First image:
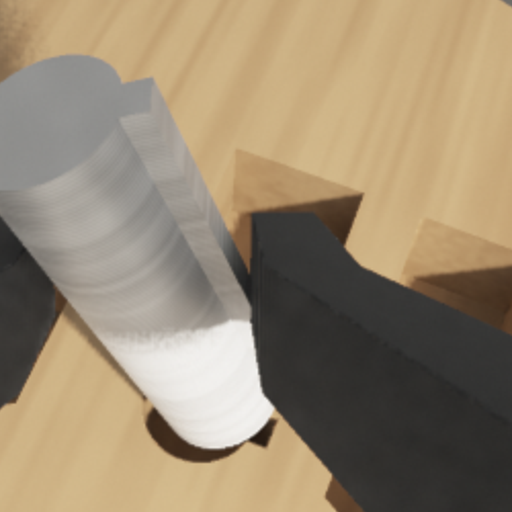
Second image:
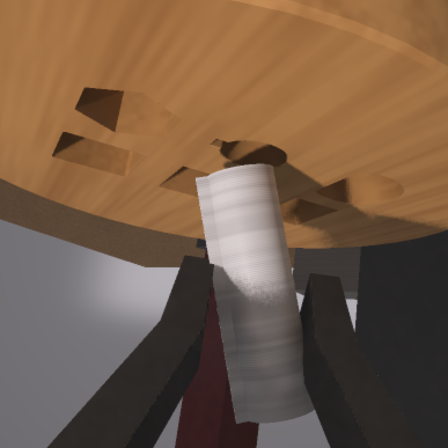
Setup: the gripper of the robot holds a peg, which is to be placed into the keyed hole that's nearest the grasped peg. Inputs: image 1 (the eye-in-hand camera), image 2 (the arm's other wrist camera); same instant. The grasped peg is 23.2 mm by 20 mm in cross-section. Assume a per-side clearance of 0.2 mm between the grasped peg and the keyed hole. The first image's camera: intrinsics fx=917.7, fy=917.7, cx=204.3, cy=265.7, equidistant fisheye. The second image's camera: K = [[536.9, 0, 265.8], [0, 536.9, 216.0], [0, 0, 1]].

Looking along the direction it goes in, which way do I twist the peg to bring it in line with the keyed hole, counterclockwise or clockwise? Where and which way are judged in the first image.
Twist it 22° clockwise.
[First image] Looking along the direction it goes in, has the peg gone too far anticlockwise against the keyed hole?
Yes
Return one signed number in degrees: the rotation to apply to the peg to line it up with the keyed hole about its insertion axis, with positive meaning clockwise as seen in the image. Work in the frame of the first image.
22
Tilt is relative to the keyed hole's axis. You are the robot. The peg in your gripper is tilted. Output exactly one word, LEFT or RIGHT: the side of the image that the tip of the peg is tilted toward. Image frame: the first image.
RIGHT
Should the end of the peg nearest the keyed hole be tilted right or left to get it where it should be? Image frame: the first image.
left
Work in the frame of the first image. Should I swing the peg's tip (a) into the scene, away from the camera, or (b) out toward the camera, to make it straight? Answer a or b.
a
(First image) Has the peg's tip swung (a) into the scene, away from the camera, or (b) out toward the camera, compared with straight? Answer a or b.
b
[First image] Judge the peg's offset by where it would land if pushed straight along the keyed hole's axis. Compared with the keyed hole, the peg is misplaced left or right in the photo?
Right
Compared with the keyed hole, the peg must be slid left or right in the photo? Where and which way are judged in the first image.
Left
